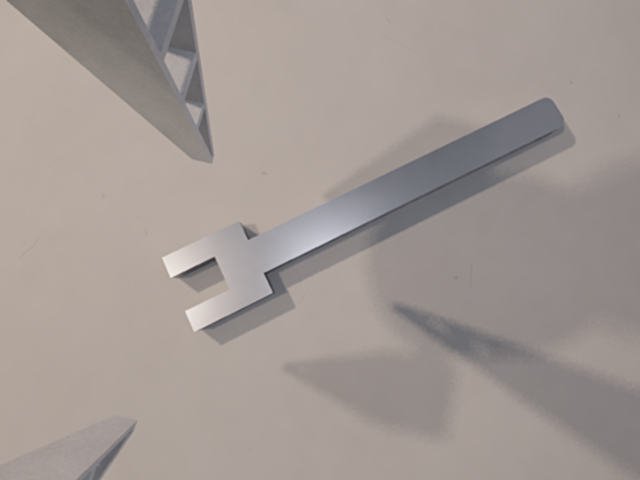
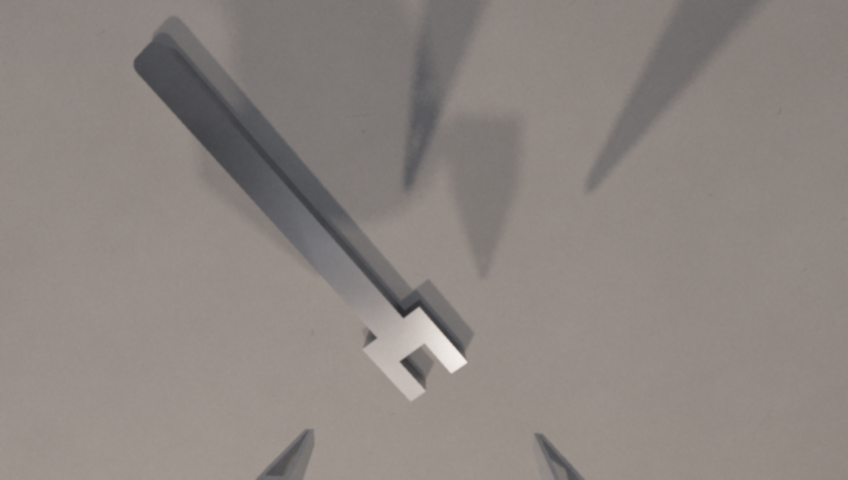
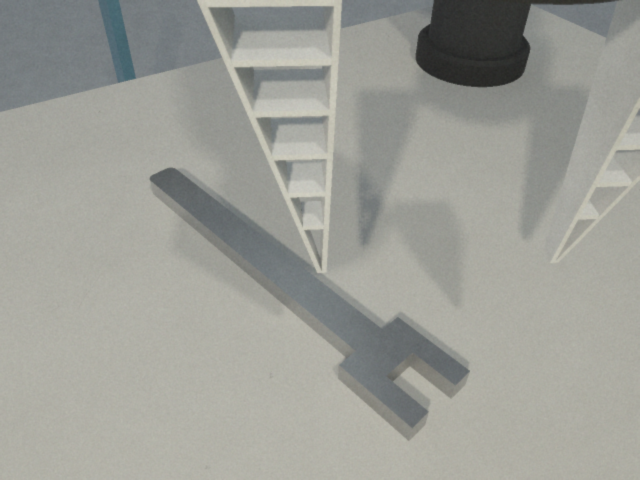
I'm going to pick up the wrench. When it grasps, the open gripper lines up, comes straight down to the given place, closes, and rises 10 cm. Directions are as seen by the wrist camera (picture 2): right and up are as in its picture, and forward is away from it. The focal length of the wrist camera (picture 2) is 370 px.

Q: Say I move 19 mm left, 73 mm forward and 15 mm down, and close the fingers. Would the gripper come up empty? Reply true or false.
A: true

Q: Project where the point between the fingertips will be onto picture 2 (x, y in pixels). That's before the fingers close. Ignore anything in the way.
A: [389, 396]

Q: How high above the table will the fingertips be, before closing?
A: 4 mm

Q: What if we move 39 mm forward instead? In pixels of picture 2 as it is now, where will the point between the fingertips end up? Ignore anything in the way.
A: [423, 394]

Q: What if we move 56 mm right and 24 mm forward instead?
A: [554, 409]
